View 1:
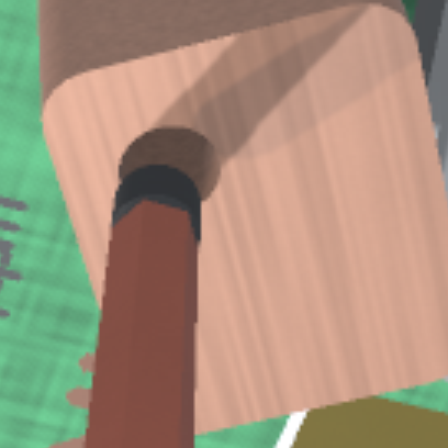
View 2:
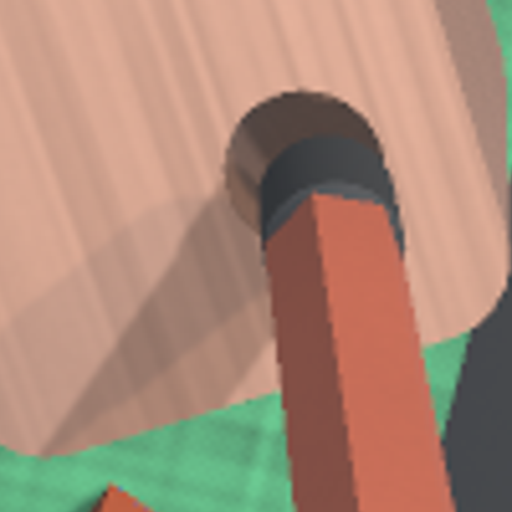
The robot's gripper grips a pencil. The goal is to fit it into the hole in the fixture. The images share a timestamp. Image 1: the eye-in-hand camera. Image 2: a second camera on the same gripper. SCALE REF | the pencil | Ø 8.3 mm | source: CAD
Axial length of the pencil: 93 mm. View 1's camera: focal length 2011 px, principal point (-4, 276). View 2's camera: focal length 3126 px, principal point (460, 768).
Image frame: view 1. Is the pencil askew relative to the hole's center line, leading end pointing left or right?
Right
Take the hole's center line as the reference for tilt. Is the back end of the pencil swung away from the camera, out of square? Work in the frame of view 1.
No
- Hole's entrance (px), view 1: (169, 170)
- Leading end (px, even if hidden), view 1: (157, 200)
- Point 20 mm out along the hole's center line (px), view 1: (185, 286)
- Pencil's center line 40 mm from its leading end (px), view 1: (143, 401)
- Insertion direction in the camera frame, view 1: [0.00, -0.56, 0.83]
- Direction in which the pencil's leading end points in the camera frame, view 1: [0.10, -0.42, 0.90]
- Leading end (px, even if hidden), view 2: (325, 194)
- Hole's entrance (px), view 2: (304, 171)
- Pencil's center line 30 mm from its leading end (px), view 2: (360, 416)
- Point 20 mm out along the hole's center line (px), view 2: (285, 253)
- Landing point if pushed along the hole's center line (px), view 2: (330, 172)
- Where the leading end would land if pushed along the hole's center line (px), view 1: (153, 169)
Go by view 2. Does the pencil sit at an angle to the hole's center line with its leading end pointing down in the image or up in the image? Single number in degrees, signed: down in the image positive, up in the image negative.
-9
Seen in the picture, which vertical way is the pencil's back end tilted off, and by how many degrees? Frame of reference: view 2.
Down, 9°
